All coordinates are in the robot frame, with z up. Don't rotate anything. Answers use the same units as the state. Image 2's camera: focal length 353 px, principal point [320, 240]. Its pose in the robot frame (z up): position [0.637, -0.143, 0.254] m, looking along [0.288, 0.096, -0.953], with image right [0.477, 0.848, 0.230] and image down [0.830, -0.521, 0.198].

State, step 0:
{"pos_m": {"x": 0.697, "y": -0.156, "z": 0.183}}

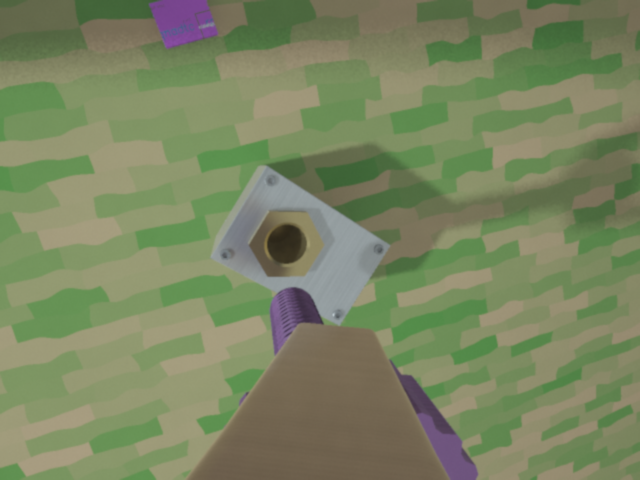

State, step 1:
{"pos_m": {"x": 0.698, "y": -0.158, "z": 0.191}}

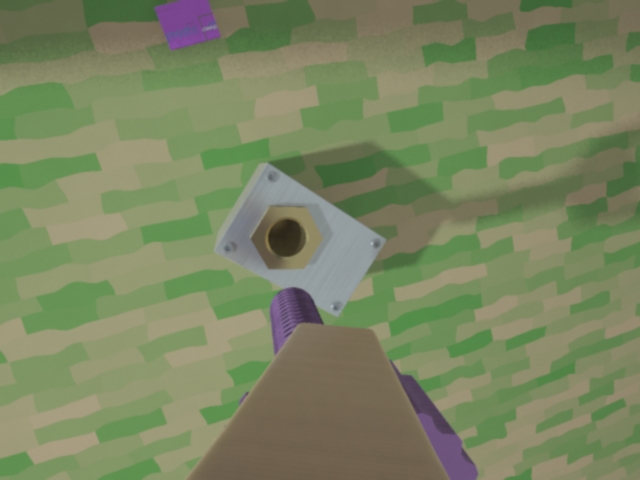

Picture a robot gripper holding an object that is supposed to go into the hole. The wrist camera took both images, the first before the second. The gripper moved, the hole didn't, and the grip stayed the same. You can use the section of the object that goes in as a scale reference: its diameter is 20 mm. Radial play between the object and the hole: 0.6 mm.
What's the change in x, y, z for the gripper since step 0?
{"x": 0.001, "y": -0.002, "z": 0.008}
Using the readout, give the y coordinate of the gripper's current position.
-0.158
